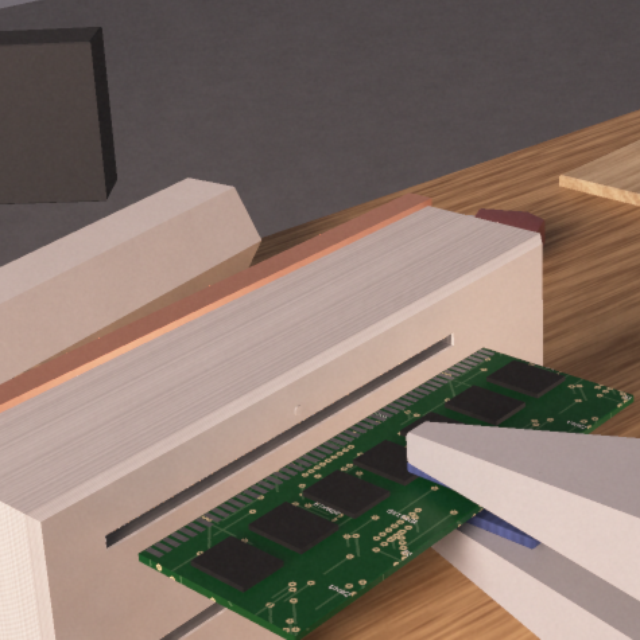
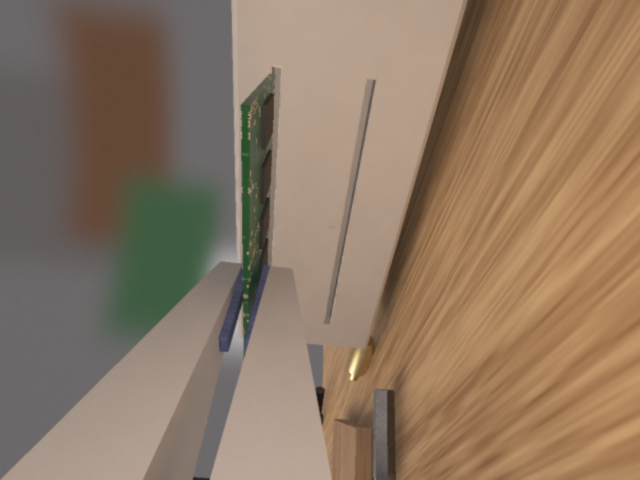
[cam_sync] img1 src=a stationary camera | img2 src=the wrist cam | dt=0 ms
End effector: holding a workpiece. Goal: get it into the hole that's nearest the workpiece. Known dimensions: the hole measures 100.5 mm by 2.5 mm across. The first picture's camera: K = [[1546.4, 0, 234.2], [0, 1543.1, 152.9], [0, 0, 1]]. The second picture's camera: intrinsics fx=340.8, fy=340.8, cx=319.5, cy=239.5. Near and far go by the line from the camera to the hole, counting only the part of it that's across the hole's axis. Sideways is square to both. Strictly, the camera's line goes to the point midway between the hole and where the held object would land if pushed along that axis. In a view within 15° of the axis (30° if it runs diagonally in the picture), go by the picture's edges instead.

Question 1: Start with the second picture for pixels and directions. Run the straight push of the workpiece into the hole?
Yes. It's lined up and straight, so slide it straight in.
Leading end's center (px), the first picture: (329, 442)
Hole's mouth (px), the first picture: (298, 430)
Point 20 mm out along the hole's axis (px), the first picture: (378, 461)
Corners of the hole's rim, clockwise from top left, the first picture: (113, 532), (447, 337), (448, 347), (115, 544)
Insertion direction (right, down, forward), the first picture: [-0.72, -0.17, 0.68]
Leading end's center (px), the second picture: (266, 233)
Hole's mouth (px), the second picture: (270, 221)
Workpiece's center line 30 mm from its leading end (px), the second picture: (250, 293)
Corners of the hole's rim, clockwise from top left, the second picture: (271, 73), (280, 74), (268, 316), (263, 316)
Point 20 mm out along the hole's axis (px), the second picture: (261, 253)
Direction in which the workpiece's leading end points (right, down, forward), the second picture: [0.01, -0.55, 0.83]
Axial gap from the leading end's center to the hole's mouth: 7.9 mm
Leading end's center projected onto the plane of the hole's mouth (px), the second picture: (270, 221)
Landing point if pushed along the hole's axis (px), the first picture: (298, 430)
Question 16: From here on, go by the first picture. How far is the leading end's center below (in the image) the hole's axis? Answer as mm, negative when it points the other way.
0.1
